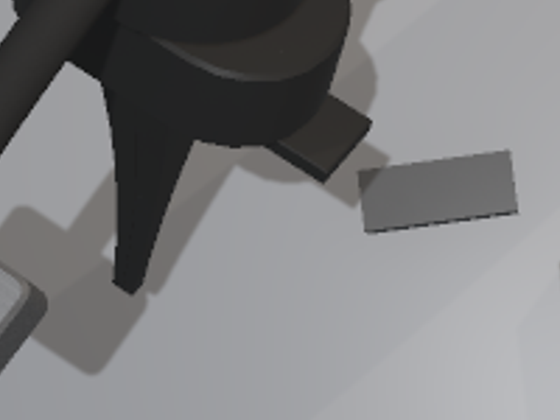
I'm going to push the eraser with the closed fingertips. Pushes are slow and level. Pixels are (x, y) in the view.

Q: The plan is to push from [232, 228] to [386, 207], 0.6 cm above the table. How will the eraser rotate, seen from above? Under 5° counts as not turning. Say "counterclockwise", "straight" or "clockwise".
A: straight
